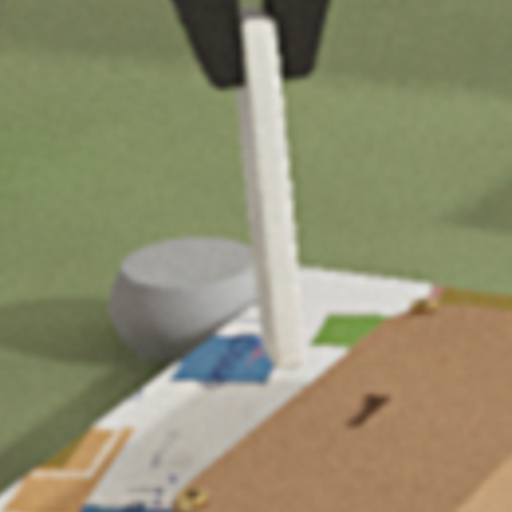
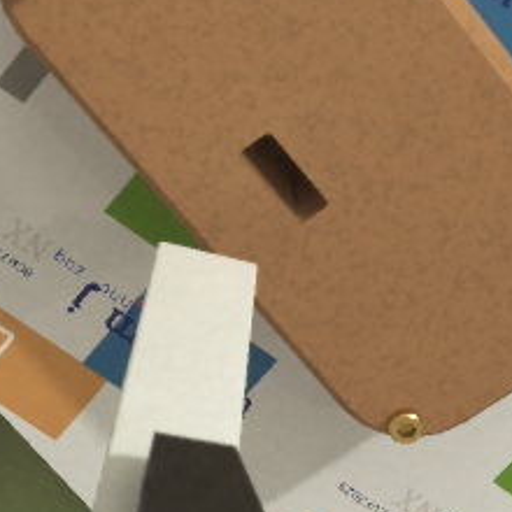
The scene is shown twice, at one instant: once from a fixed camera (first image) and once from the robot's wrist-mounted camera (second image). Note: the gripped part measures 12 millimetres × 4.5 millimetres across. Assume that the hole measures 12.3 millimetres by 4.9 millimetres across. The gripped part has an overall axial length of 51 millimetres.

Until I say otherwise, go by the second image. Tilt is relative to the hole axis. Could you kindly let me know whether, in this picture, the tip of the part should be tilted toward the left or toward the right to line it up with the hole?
The tip should be tilted toward the left.

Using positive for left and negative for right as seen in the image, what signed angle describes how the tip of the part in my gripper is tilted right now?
-5.0°

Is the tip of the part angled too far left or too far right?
Too far right

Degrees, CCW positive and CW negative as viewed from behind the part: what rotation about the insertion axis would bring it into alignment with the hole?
-40.1°

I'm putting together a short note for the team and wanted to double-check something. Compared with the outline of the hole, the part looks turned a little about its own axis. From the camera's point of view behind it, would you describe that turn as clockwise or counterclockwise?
Counterclockwise

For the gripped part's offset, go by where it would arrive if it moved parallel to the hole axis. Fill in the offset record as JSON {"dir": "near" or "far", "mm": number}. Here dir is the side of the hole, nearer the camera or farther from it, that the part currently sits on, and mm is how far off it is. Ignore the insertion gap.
{"dir": "far", "mm": 7.3}

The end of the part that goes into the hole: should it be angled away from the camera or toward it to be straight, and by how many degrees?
Toward the camera, 1.9°

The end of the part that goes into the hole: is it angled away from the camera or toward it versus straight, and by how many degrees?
Away from the camera, 1.9°

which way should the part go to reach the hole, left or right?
right

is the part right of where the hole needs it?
no

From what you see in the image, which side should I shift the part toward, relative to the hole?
The right
